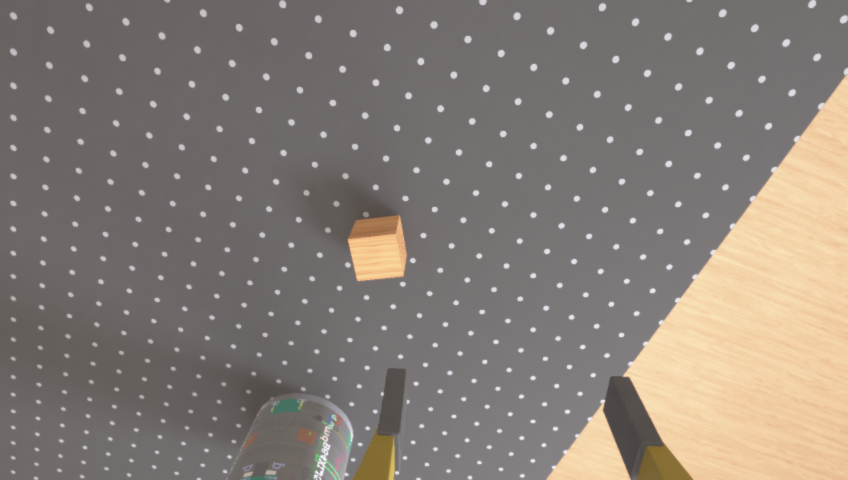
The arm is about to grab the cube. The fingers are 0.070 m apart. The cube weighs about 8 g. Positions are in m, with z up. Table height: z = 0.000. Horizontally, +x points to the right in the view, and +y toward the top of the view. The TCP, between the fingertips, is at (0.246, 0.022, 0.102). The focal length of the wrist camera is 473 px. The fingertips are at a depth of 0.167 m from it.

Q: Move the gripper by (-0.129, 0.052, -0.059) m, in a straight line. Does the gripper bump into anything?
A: No.

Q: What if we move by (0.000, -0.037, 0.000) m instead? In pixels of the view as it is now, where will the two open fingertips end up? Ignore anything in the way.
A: (408, 459) and (589, 467)

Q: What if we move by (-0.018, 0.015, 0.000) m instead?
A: (352, 351) and (558, 358)
